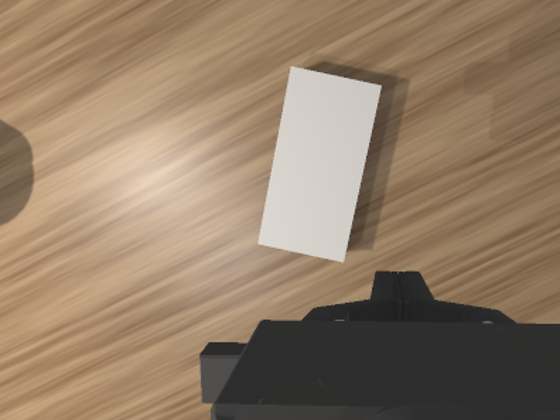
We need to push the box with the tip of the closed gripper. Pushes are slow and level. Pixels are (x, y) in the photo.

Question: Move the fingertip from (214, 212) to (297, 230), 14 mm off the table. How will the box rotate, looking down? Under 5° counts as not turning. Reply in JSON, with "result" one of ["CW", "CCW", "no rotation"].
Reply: {"result": "CCW"}
